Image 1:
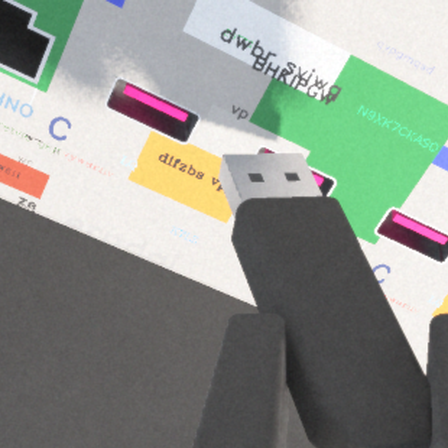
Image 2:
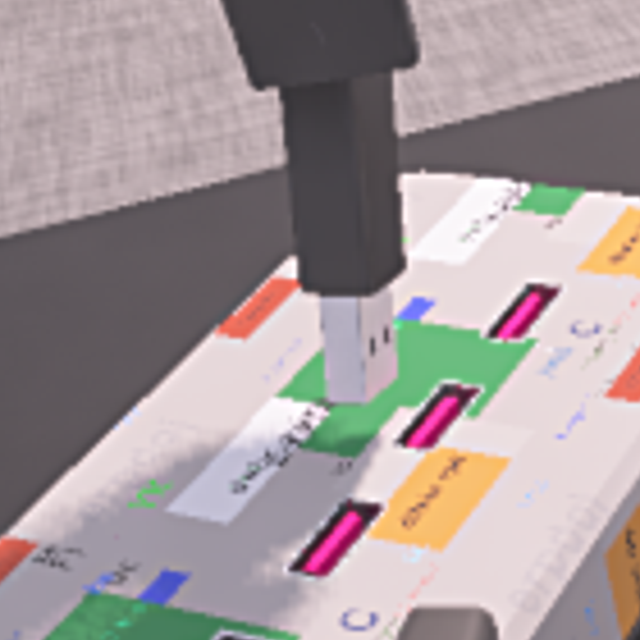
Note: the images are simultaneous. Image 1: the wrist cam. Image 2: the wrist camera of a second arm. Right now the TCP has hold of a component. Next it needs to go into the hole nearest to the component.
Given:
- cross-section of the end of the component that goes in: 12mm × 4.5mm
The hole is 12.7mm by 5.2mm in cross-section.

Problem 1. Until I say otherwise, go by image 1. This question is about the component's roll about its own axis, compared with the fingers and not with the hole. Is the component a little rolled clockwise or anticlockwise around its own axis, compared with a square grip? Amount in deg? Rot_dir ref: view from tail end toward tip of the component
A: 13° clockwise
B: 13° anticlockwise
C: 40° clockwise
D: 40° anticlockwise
A

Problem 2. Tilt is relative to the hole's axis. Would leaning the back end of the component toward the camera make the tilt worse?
No

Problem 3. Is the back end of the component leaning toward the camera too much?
No

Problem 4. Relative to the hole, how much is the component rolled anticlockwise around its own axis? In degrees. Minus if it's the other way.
+17

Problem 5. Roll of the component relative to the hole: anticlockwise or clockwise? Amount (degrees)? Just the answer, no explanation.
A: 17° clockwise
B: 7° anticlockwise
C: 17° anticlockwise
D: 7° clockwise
C

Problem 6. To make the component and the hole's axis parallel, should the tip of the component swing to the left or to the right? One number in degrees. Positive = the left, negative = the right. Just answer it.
-20

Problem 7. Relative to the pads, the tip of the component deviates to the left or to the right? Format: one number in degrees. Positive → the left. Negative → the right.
+18

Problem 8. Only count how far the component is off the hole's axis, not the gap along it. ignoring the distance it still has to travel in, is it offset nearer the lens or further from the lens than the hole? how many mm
nearer the lens, 6.0 mm

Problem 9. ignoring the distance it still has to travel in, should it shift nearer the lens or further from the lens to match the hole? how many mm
further from the lens, 6.0 mm
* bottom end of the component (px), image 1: [260, 165]
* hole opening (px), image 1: [291, 176]
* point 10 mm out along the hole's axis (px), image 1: [288, 212]
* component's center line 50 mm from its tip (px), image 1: [378, 432]
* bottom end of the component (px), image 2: [364, 390]
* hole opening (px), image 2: [437, 416]
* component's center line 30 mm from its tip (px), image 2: [339, 109]
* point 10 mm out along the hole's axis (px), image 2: [417, 344]
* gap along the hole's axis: 0.77 cm
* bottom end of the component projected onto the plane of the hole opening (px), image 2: [381, 444]
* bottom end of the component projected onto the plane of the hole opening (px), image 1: [263, 138]

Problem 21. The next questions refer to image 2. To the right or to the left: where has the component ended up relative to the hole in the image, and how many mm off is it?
To the left, 7.1 mm

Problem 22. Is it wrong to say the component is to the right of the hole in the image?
Yes
